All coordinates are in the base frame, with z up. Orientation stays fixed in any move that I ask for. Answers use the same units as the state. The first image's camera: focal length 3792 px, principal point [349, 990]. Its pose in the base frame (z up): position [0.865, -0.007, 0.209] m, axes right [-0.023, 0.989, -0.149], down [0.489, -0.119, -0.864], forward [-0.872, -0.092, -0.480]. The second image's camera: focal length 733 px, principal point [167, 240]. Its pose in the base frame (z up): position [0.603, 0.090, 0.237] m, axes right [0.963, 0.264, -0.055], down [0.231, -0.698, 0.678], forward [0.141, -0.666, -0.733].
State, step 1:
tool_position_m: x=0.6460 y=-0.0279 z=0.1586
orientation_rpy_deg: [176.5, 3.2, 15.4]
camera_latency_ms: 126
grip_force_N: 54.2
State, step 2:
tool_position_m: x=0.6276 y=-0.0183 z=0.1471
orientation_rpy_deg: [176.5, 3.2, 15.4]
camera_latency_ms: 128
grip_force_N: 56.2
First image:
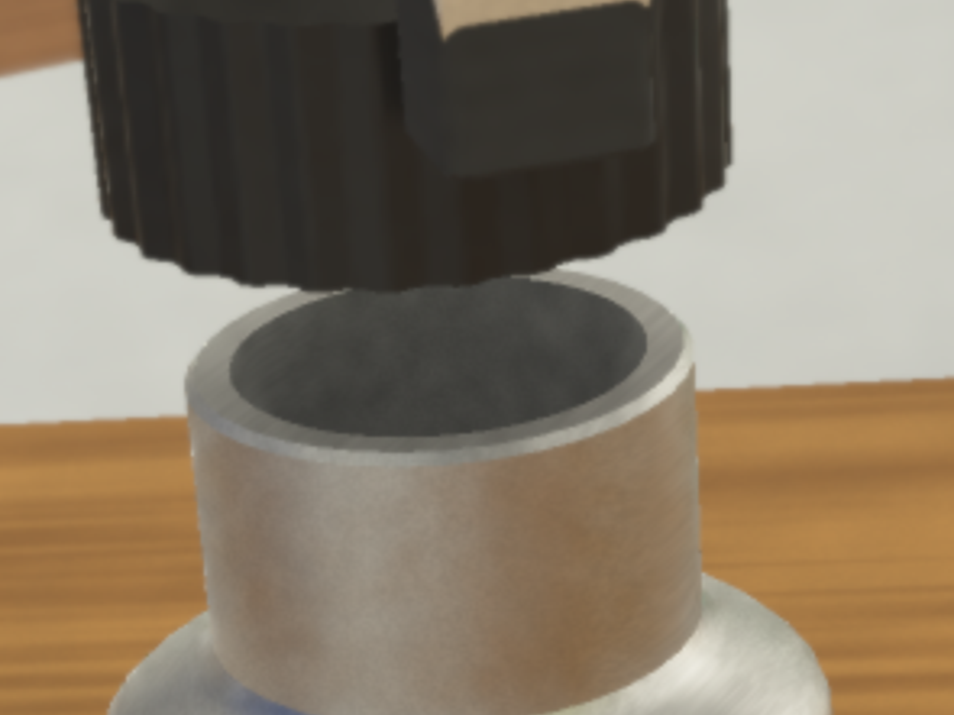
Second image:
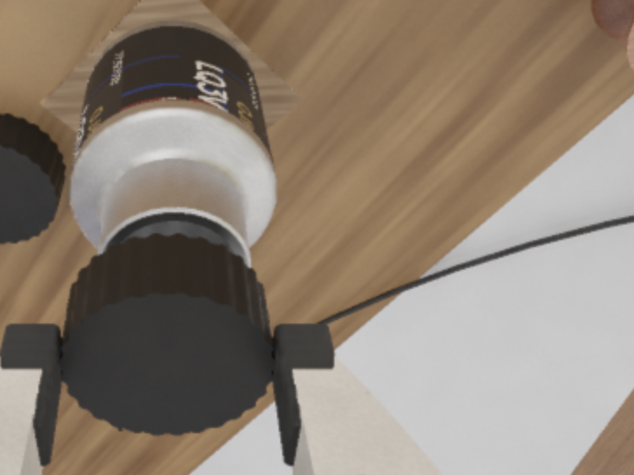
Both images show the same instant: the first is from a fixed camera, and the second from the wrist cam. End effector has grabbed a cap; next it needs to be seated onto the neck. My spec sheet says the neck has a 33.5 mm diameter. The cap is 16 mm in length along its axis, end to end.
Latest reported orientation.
[176.5, 3.2, 15.4]
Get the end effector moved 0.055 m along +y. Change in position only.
x=0.0000 y=0.0550 z=0.0000
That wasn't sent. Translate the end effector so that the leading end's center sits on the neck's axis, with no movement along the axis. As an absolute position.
x=0.6289 y=-0.0176 z=0.1470
